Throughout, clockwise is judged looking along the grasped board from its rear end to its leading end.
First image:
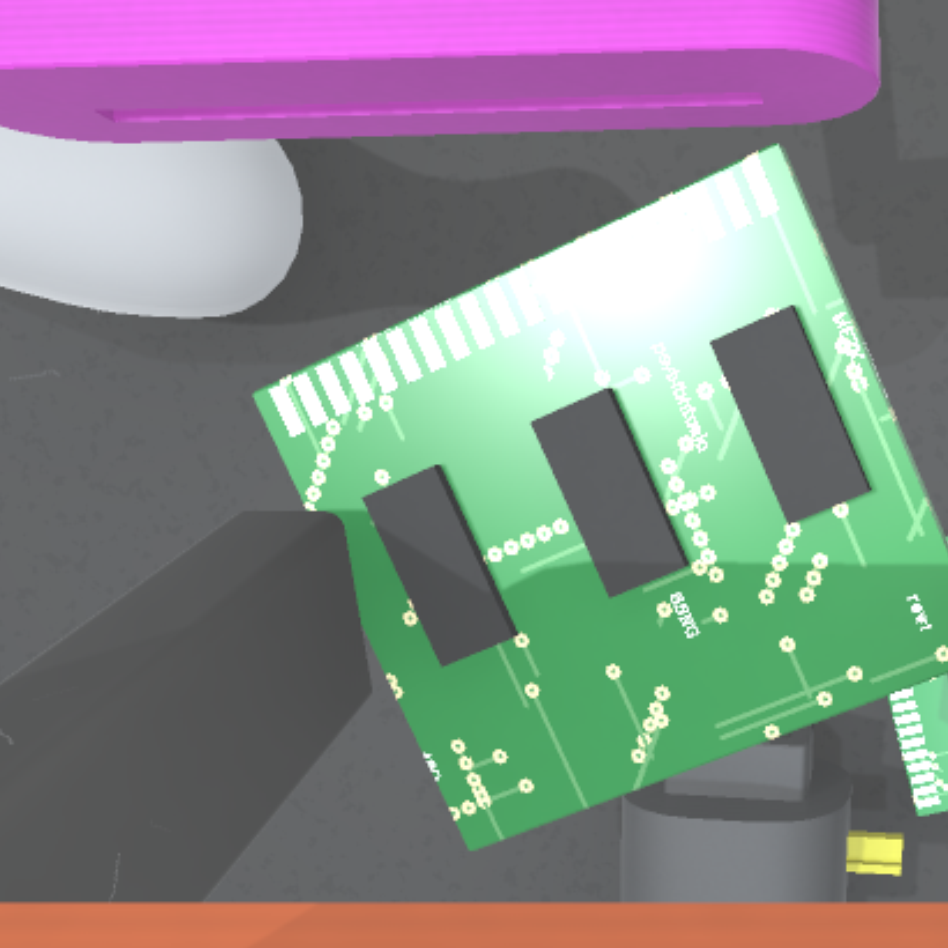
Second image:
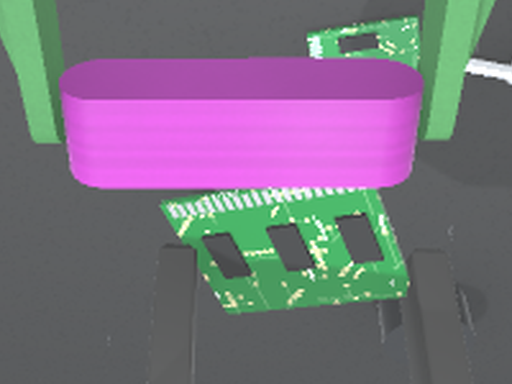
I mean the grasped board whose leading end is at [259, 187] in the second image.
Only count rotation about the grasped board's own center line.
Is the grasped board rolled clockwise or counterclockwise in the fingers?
counterclockwise
